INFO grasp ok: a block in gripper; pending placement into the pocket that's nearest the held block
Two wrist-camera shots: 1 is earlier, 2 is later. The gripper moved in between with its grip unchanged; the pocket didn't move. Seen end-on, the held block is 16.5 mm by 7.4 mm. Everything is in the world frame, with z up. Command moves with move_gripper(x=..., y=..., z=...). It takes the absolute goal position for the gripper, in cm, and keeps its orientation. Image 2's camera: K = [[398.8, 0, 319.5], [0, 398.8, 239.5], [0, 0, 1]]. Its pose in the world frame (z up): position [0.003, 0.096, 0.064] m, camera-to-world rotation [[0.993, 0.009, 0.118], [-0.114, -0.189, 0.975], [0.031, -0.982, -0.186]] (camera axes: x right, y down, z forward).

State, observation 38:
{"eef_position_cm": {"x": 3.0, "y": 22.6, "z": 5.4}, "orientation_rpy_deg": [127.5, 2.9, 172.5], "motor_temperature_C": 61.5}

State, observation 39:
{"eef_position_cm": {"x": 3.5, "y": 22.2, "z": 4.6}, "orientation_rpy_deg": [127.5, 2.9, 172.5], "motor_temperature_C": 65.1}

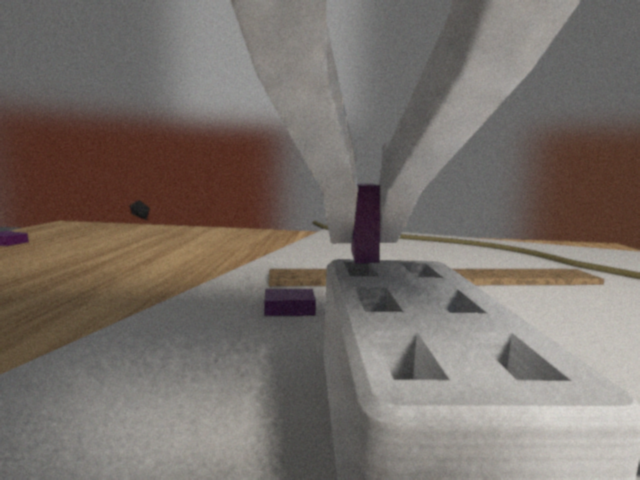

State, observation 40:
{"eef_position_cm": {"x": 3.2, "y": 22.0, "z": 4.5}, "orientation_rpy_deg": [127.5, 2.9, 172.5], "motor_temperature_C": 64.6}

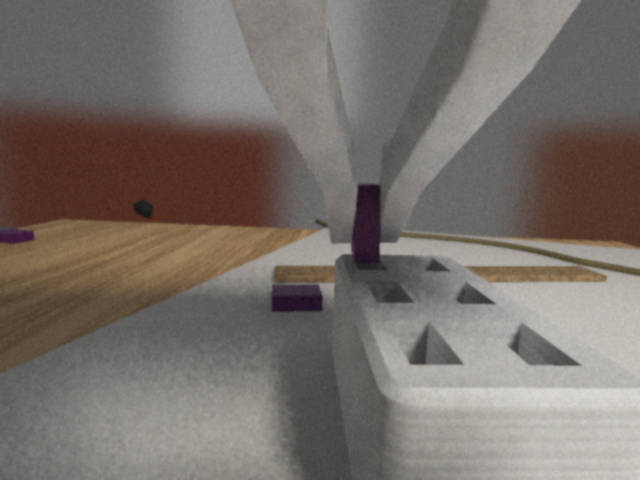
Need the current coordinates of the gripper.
{"x": 3.2, "y": 22.0, "z": 4.5}
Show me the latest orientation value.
[127.5, 2.9, 172.5]
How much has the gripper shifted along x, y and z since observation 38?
{"x": 0.2, "y": -0.6, "z": -0.9}
